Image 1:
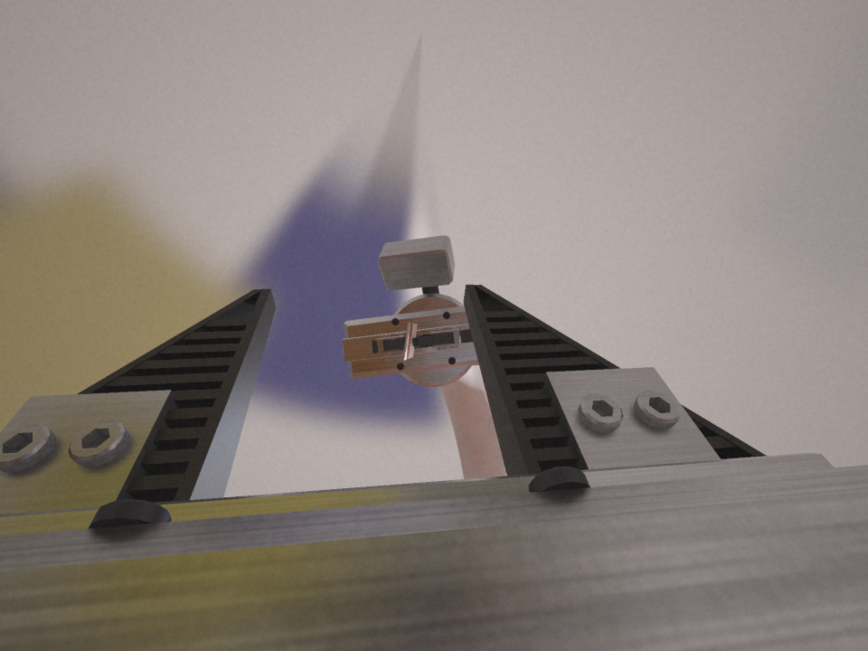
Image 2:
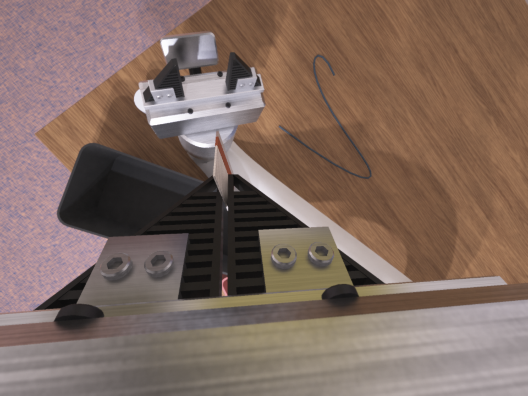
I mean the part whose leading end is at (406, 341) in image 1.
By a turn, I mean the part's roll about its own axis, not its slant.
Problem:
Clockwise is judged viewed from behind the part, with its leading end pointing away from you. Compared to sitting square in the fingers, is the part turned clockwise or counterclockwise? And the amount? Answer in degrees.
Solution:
14 deg counterclockwise
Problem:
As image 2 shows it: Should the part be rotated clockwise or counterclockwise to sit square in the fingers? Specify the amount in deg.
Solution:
14 deg clockwise
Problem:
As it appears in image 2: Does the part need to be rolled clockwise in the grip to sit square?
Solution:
Yes
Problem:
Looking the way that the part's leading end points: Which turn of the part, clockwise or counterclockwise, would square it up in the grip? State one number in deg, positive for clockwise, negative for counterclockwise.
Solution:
14
